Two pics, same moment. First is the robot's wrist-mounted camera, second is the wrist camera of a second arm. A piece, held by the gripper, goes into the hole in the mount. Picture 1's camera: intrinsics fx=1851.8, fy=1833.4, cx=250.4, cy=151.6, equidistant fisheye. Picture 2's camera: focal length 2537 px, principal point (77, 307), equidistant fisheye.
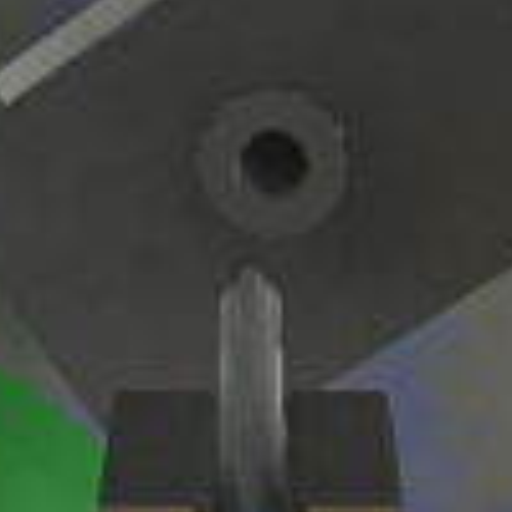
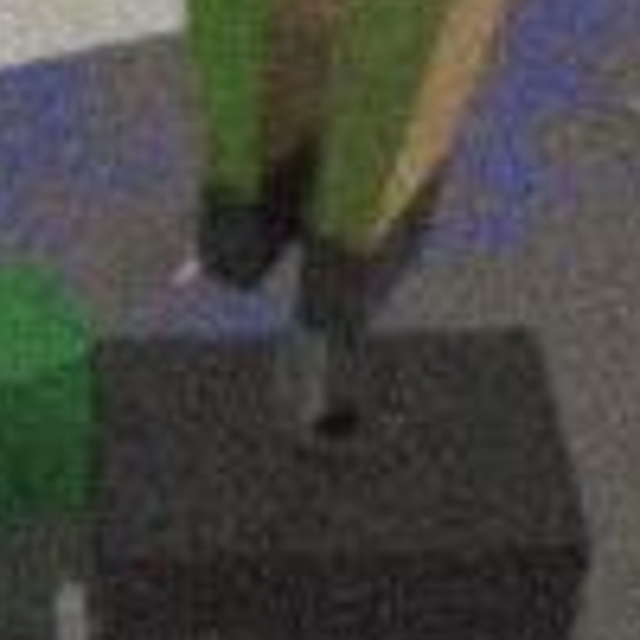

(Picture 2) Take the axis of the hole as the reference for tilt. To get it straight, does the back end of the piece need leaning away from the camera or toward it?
Away from the camera
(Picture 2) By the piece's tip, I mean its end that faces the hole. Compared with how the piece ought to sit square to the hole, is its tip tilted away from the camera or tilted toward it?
Away from the camera
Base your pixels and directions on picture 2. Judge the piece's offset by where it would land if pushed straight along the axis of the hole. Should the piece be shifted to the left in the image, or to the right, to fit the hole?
It should be shifted to the right.
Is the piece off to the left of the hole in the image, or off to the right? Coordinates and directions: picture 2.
It's off to the left.
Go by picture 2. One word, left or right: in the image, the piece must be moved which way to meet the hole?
right
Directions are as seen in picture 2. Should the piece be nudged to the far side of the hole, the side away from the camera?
Yes
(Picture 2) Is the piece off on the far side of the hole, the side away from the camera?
No
